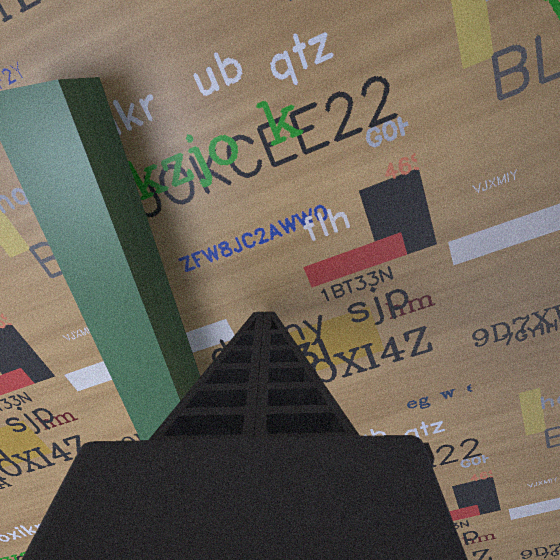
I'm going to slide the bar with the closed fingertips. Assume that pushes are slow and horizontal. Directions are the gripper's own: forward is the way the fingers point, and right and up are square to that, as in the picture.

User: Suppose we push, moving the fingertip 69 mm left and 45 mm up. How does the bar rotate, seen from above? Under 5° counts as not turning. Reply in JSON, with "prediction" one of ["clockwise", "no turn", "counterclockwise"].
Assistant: {"prediction": "counterclockwise"}

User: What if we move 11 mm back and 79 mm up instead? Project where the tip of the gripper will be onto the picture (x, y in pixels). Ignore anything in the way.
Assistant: (251, 133)
